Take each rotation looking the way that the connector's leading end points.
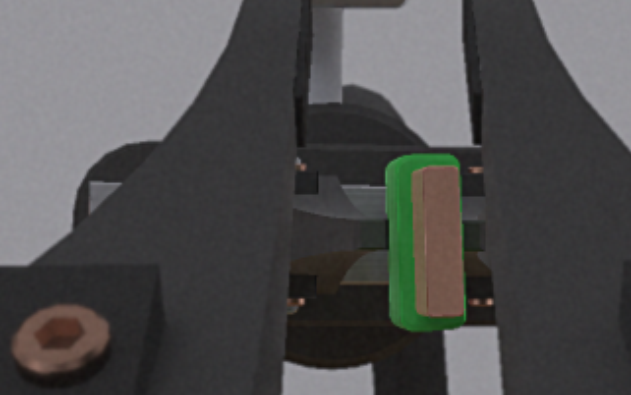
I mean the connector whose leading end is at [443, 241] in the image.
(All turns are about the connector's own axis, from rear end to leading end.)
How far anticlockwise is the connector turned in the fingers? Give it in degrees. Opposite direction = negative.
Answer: -2
